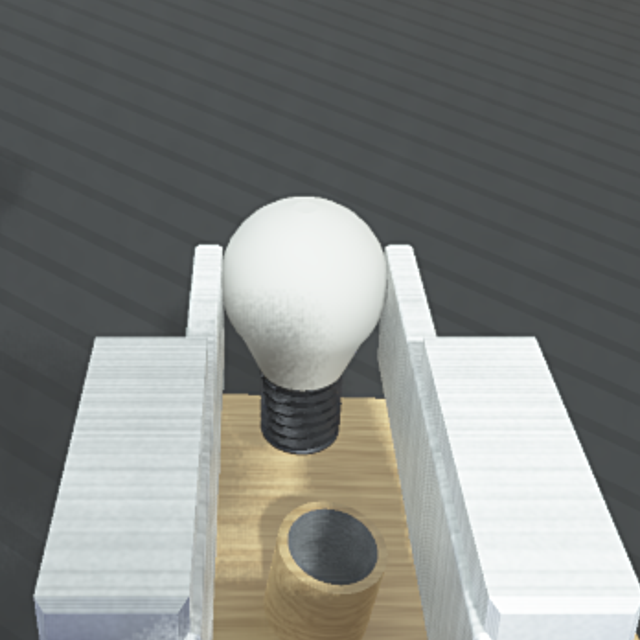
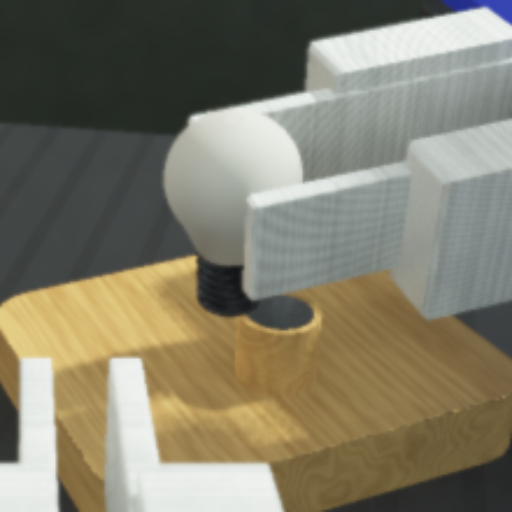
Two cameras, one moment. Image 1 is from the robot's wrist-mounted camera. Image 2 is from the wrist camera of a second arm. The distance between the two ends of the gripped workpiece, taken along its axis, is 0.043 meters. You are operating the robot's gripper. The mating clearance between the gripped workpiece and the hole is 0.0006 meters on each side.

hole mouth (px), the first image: (332, 545)
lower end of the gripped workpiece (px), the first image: (300, 429)
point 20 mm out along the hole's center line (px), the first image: (355, 459)
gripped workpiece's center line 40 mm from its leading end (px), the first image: (305, 226)
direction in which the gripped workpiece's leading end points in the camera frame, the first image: [0.00, 0.89, 0.45]
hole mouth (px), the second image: (279, 312)
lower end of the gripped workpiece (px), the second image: (228, 297)
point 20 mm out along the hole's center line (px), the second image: (285, 232)
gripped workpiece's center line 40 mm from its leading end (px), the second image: (234, 135)
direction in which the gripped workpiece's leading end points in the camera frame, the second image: [0.08, 0.78, 0.62]
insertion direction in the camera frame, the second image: [0.04, 0.87, 0.49]
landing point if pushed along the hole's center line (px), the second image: (226, 338)
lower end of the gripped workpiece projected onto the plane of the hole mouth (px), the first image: (290, 470)

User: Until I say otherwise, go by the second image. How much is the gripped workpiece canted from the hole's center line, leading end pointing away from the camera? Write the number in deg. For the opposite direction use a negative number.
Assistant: +9

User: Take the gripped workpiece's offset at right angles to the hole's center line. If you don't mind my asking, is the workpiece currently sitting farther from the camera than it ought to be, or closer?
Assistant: closer

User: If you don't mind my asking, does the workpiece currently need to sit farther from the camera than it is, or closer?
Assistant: farther

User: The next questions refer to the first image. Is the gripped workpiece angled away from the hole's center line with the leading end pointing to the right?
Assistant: yes
